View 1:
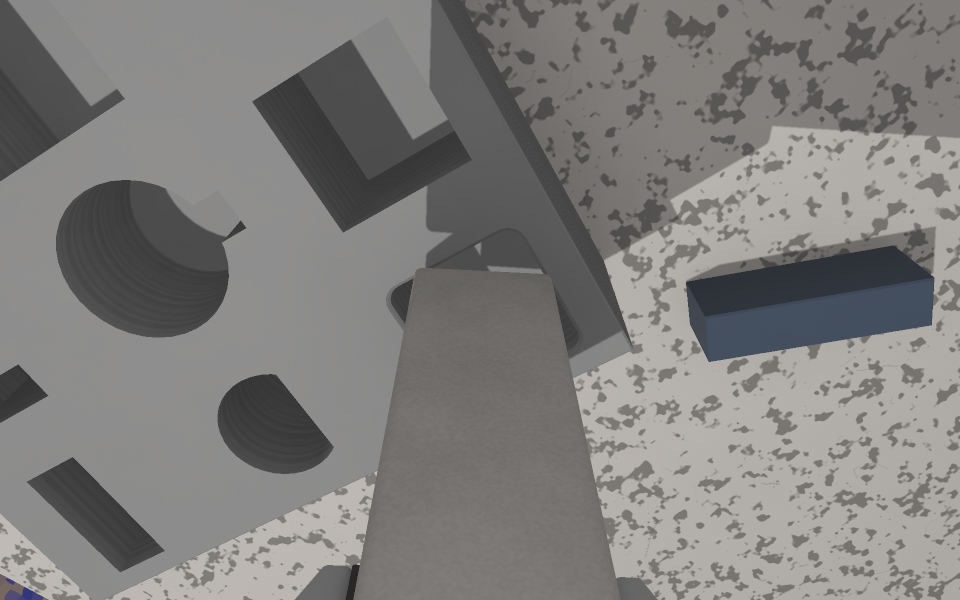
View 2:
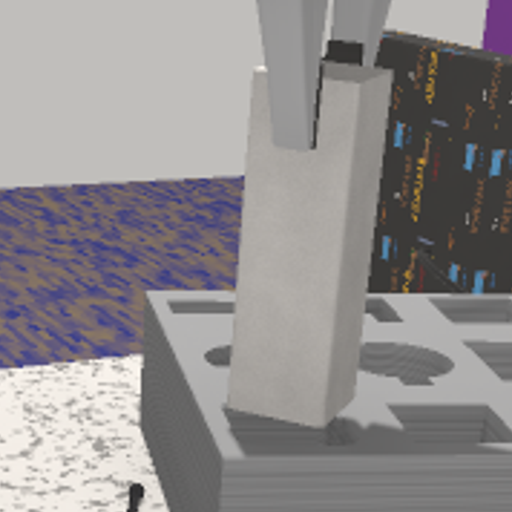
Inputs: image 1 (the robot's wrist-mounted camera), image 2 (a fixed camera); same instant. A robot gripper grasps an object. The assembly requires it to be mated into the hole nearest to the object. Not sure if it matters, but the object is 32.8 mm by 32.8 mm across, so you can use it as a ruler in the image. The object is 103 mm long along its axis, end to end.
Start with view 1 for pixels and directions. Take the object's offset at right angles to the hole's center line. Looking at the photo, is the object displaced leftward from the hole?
Yes

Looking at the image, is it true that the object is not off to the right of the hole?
Yes

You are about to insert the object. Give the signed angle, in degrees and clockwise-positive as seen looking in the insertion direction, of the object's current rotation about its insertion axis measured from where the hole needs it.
+33.2°

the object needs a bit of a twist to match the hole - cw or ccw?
ccw
